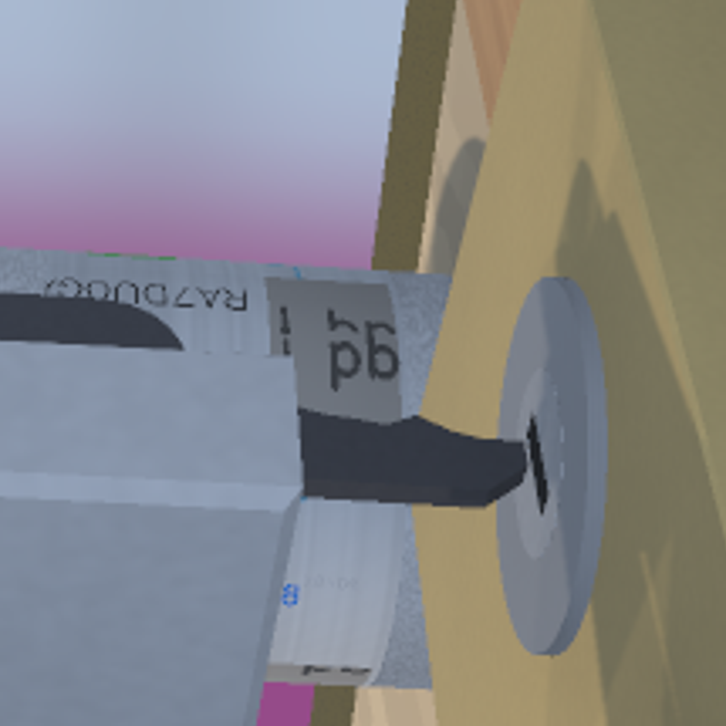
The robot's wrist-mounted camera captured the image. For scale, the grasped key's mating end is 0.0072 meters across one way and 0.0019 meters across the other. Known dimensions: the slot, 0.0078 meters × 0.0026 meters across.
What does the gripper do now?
It's lined up and straight, so guide it straight in.
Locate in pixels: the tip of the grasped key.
(523, 462)
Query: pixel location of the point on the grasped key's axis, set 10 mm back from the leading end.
(380, 453)
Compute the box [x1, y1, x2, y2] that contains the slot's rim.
[526, 409, 549, 519]
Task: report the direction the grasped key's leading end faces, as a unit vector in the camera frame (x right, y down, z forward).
[1.00, 0.07, 0.05]
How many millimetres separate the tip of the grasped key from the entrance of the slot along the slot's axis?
1.1 mm
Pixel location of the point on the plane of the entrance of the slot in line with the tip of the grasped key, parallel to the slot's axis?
(538, 463)
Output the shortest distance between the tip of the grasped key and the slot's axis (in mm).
0.3 mm
